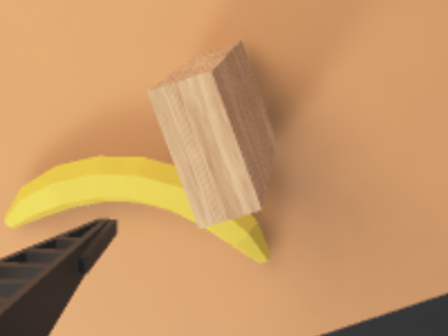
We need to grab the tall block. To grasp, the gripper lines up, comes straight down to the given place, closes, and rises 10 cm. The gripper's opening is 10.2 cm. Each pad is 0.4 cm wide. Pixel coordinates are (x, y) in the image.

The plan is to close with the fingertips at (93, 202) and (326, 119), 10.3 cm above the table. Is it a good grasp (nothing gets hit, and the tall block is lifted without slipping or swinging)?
No
